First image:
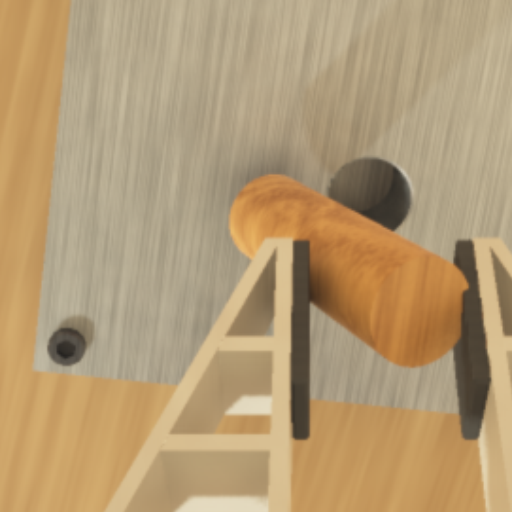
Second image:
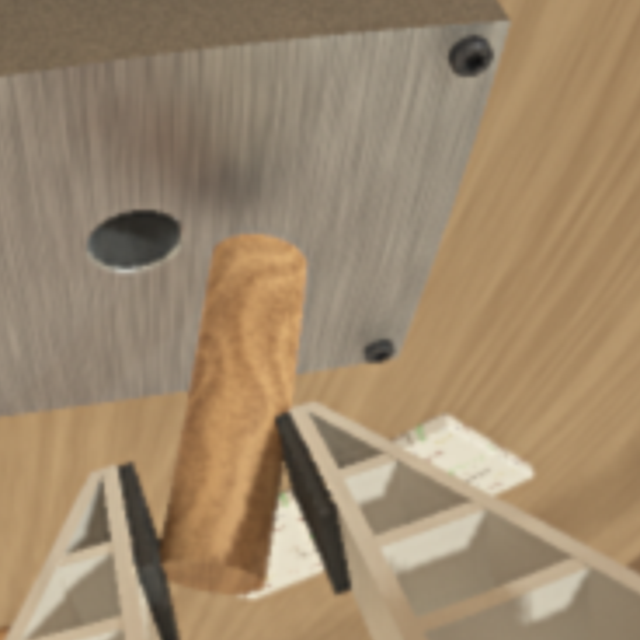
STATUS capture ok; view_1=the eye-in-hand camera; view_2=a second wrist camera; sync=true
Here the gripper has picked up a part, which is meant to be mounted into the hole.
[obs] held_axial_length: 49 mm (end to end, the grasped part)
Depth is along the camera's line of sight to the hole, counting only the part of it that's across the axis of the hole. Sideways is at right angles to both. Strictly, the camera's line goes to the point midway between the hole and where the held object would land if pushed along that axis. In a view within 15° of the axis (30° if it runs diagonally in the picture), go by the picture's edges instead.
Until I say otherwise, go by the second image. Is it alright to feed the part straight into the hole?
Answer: Not yet. Swing the part's rear end 19° right, pivoting on its tip. Shift the part 18.0 mm left. Then slide it straight in.
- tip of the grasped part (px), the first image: (270, 217)
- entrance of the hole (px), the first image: (369, 200)
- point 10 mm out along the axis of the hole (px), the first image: (378, 215)
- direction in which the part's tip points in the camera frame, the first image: [-0.43, -0.22, 0.88]
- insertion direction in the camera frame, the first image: [-0.10, -0.25, 0.96]
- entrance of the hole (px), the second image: (135, 242)
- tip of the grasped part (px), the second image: (259, 262)
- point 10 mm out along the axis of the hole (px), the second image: (145, 293)
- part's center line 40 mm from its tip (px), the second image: (221, 512)
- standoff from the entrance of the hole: 9.2 mm
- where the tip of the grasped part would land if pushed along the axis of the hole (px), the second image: (245, 215)
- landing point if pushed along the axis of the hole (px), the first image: (267, 203)
